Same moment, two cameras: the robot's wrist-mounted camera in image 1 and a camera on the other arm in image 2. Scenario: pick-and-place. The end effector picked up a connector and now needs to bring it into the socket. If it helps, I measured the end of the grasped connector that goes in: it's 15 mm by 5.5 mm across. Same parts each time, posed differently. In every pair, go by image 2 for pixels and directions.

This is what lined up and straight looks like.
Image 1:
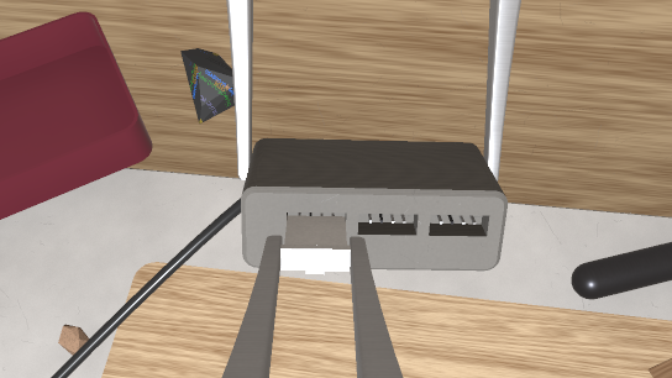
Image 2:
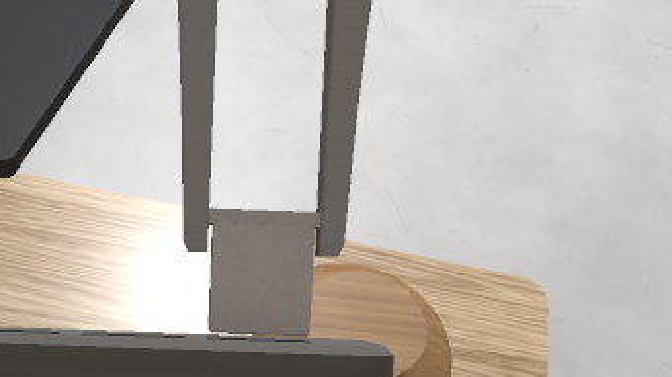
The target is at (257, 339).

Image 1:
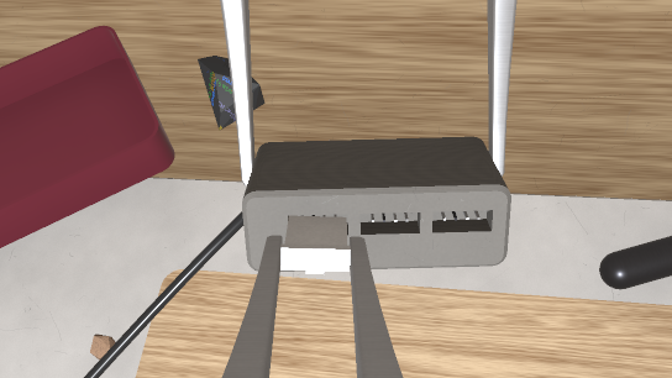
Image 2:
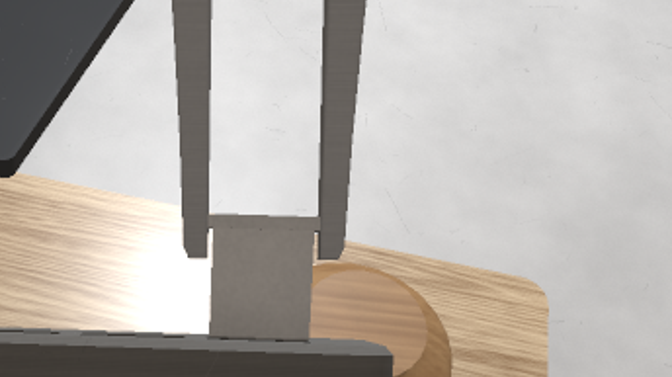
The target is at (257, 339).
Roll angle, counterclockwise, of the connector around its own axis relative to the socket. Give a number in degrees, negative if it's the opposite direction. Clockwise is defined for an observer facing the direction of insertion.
-3.5
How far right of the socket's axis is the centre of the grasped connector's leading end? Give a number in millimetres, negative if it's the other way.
0.1
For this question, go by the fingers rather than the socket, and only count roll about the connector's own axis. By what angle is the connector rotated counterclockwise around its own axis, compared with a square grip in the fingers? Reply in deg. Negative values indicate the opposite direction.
0.0
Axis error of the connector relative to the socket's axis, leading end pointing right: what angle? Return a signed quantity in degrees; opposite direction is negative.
0.1
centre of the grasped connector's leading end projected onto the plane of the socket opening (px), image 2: (258, 339)
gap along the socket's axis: 0.2 mm

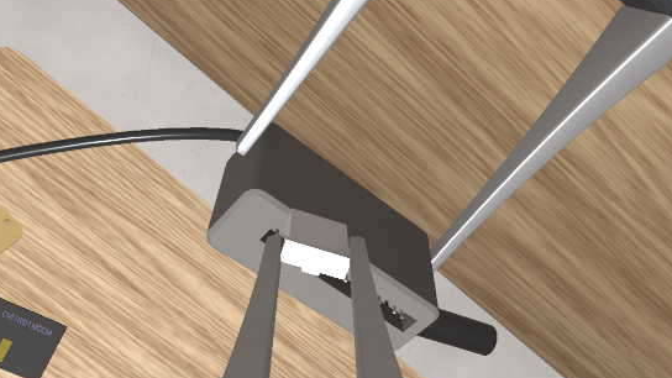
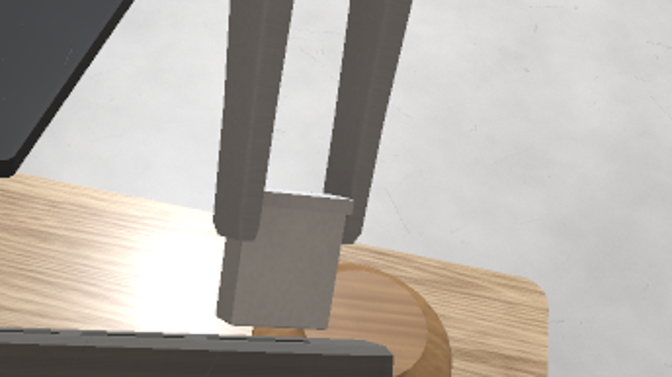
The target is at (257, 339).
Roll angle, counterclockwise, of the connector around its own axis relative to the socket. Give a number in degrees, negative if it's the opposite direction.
20.8
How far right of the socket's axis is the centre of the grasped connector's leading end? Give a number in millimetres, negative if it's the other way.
1.9
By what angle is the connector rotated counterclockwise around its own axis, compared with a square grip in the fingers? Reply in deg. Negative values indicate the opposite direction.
-17.9
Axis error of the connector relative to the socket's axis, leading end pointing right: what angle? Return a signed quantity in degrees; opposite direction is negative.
-5.6
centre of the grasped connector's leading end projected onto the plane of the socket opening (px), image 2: (270, 344)
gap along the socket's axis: 2.9 mm

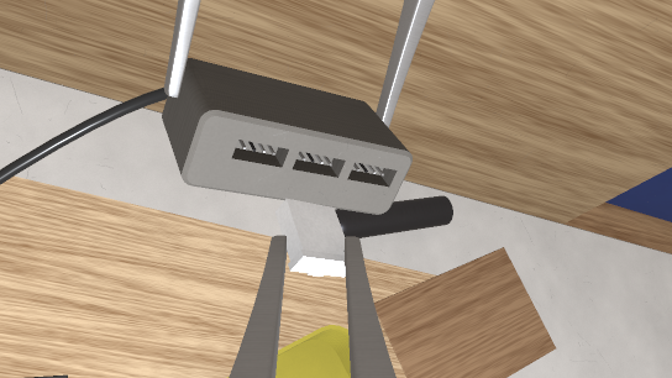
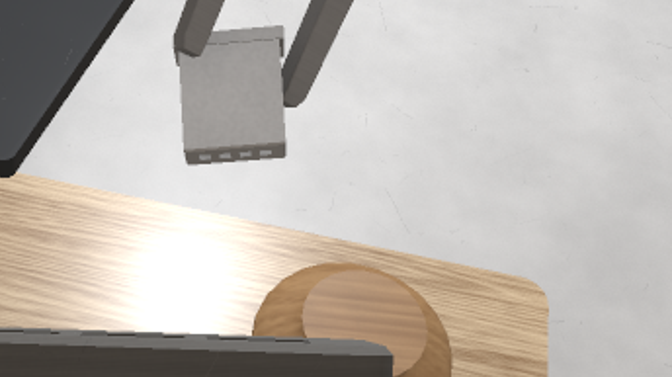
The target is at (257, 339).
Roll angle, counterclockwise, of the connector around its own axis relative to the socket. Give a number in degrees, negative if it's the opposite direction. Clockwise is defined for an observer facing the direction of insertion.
-6.2
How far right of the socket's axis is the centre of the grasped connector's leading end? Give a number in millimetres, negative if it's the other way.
-4.5
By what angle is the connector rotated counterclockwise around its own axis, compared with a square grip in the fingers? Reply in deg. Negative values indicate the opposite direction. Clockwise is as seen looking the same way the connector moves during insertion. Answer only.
-33.1
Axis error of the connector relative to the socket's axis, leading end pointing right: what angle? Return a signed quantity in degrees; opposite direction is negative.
5.6
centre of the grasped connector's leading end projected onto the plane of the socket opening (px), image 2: (227, 338)
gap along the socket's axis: 27.2 mm

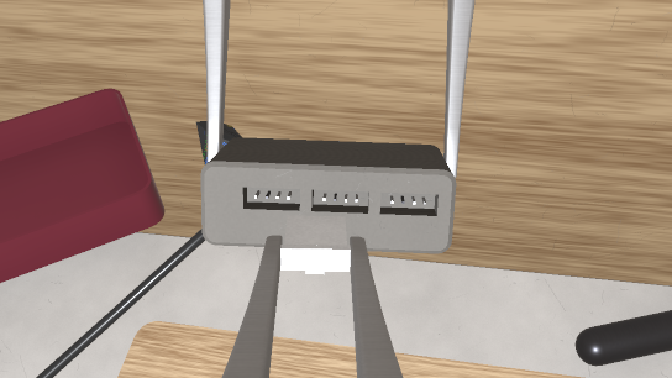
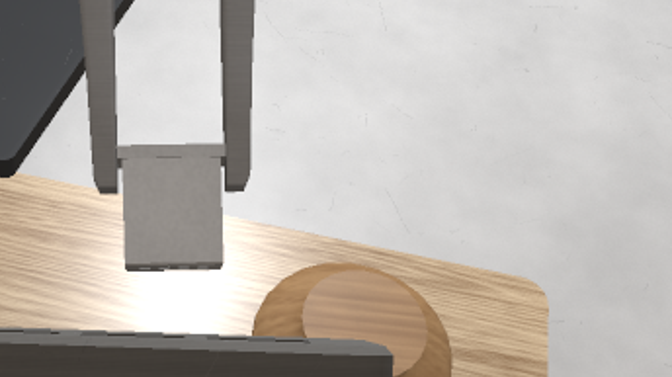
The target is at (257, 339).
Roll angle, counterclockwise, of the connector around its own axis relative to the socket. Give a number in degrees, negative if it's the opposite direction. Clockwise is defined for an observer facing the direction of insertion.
0.0
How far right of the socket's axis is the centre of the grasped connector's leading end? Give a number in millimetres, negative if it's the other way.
-13.2
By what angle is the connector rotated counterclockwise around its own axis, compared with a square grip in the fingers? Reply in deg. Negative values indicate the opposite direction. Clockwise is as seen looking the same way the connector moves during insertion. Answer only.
0.0
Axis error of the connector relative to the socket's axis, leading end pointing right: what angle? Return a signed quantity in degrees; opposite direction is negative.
3.8
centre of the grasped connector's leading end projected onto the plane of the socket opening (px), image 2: (171, 335)
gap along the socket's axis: 10.4 mm
